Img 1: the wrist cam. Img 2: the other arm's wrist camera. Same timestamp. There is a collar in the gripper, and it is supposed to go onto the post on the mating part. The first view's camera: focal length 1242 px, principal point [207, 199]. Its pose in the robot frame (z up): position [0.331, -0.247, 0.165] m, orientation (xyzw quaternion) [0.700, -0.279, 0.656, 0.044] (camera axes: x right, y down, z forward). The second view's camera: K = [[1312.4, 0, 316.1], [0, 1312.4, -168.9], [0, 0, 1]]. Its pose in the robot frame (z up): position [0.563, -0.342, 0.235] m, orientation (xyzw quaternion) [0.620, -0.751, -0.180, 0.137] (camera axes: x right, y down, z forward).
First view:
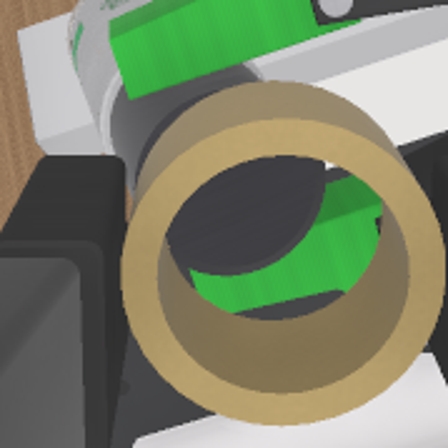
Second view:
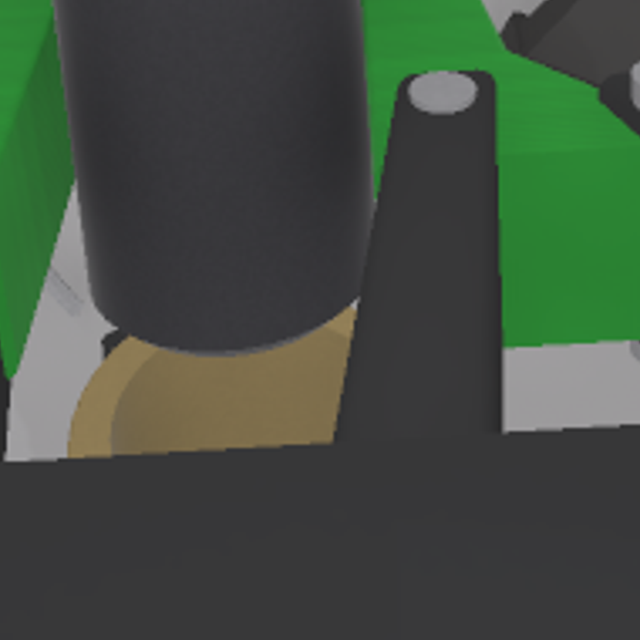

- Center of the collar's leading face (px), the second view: [256, 421]
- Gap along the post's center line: 13.5 mm
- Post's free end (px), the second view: [235, 279]
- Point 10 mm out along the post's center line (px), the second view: [245, 375]
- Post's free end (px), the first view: [234, 188]
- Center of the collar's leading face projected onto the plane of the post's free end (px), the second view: [244, 292]
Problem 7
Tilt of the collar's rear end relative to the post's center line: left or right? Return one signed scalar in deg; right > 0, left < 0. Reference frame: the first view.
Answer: -10
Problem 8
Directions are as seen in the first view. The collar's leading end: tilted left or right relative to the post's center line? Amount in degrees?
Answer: 10° right
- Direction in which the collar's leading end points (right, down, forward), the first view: [0.00, -0.27, 0.96]
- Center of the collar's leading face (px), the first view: [272, 218]
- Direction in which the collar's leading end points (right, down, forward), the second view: [-0.01, -0.92, -0.40]
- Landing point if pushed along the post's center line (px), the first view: [251, 189]
